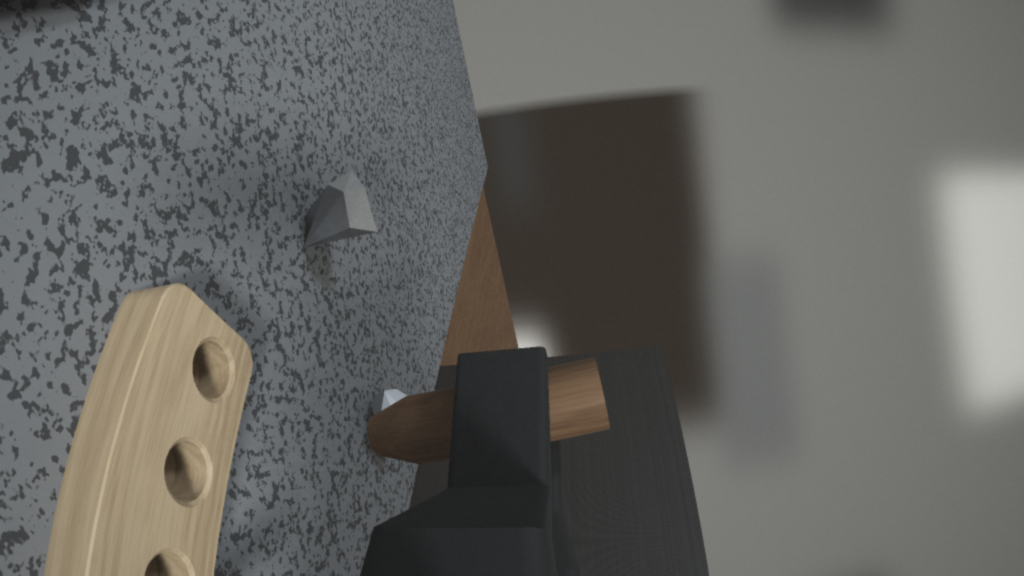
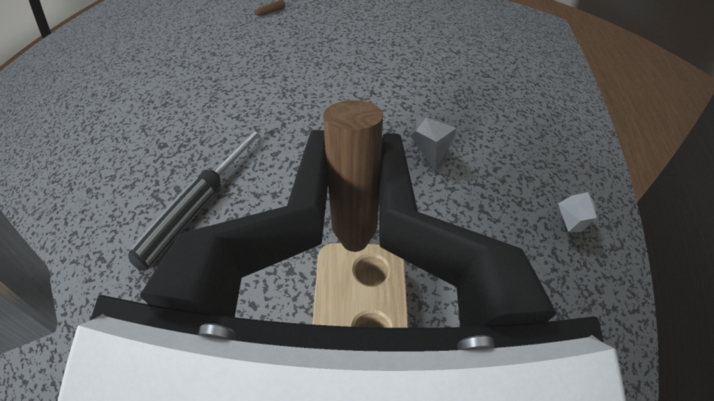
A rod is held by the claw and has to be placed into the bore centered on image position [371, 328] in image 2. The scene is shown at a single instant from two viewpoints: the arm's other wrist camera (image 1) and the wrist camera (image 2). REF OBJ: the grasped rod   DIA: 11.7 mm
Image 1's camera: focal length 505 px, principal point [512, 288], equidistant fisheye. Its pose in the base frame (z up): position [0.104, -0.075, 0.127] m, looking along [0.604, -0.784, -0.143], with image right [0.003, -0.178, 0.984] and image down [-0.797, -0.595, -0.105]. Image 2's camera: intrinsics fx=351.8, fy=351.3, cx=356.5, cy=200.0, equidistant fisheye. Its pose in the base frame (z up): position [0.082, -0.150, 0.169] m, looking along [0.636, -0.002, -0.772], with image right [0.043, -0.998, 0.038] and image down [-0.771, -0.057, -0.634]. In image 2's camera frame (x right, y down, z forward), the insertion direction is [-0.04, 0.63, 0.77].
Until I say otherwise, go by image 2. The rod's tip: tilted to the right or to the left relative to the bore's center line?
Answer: right

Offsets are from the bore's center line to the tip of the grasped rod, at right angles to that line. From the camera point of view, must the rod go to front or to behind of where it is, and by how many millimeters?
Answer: To front, 6 mm

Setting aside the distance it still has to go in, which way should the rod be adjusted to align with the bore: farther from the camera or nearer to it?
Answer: Nearer

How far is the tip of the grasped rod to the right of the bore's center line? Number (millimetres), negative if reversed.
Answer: -9

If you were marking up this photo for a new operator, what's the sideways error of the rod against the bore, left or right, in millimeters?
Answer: Left, 9 mm

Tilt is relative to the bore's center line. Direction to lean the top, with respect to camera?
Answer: Toward the camera.
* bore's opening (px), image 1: [189, 472]
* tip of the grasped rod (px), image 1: [376, 435]
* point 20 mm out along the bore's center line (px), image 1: [255, 479]
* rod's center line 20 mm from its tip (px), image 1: [488, 416]
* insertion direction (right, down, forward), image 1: [-0.98, 0.11, 0.14]
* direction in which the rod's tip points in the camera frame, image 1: [-0.97, 0.23, 0.11]
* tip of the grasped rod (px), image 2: [354, 241]
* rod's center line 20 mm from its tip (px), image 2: [354, 185]
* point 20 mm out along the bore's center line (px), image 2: [376, 310]
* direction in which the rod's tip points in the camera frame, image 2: [0.01, 0.72, 0.69]
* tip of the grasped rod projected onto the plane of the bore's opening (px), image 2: [350, 311]
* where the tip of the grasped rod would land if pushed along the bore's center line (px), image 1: [171, 429]
